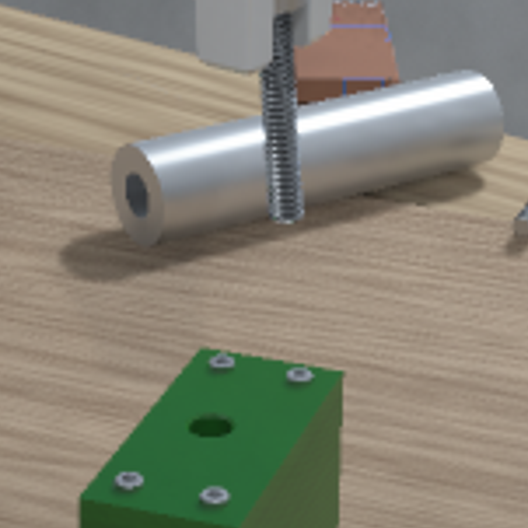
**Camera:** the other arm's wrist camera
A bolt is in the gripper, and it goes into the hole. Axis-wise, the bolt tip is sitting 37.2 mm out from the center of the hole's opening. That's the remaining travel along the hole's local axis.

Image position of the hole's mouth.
(210, 425)
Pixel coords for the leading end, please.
(286, 215)
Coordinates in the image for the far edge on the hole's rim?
(211, 414)
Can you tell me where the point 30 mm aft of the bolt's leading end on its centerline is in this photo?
(274, 23)
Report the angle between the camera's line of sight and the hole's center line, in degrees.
61 degrees
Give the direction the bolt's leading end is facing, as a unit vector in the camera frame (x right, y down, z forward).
[0.04, 0.86, 0.51]
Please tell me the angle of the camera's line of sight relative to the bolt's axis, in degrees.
59 degrees
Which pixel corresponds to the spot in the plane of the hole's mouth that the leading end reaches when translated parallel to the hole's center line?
(280, 448)
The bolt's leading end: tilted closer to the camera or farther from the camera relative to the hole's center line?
farther
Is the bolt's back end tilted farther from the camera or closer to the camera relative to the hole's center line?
closer
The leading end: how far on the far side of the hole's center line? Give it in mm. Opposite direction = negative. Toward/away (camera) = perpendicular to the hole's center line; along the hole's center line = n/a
-6.9
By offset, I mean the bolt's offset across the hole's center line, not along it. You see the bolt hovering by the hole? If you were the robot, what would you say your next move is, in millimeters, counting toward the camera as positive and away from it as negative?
-6.9 mm
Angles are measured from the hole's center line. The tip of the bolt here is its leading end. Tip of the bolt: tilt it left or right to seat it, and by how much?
Left by 4°
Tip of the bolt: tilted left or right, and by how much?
Right by 4°
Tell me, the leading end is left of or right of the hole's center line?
right
